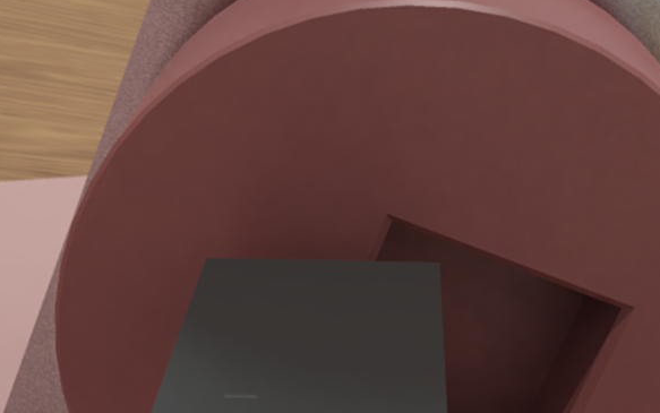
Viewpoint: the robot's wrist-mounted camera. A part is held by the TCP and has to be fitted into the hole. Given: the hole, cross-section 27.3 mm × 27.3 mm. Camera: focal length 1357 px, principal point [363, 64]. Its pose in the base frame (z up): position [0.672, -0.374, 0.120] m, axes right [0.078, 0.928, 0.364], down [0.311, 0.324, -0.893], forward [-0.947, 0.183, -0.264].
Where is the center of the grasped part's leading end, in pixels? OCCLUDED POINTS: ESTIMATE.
[323, 360]
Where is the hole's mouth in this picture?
[460, 372]
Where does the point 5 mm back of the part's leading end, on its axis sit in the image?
[320, 383]
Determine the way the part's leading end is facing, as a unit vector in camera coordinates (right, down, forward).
[0.03, -0.27, 0.96]
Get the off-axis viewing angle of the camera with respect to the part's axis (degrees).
28
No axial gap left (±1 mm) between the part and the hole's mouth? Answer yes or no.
no
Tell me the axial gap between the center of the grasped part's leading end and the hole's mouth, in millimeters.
5.6
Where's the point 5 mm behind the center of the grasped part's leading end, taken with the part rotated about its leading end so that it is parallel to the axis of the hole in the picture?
[320, 383]
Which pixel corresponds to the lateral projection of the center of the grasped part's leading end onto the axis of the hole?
[462, 398]
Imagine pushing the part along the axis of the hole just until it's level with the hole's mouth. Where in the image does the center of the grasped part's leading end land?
[326, 336]
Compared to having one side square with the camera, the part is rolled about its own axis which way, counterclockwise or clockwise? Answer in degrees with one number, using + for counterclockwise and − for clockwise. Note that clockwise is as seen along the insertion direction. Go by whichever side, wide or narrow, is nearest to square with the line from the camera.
7
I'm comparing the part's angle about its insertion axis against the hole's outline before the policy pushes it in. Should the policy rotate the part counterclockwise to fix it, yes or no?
No.
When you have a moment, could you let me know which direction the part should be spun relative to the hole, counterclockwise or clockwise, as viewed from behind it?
Clockwise
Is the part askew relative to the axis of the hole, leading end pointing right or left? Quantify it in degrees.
0°
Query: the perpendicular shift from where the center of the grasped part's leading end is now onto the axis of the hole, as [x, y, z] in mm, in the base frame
[1.8, 15.4, 1.5]
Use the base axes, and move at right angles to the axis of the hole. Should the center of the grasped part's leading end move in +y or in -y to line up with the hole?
+y
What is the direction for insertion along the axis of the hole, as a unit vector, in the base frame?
[-0.99, 0.12, 0.00]
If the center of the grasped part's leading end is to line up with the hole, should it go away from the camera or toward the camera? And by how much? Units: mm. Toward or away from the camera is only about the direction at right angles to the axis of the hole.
4.0 mm away
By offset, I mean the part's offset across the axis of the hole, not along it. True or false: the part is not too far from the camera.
True
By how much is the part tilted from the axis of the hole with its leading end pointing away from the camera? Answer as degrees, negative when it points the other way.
0
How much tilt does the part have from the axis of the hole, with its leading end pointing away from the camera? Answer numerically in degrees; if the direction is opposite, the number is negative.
0
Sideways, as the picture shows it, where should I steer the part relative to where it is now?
Further right
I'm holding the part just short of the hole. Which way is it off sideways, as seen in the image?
Left.
